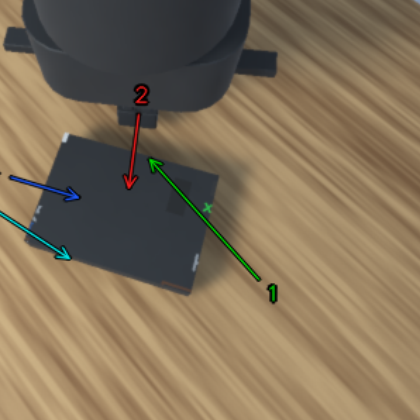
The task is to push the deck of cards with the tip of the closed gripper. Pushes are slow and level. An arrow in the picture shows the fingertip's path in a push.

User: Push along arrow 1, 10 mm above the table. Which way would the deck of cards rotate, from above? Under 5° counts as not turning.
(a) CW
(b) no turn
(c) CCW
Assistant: c
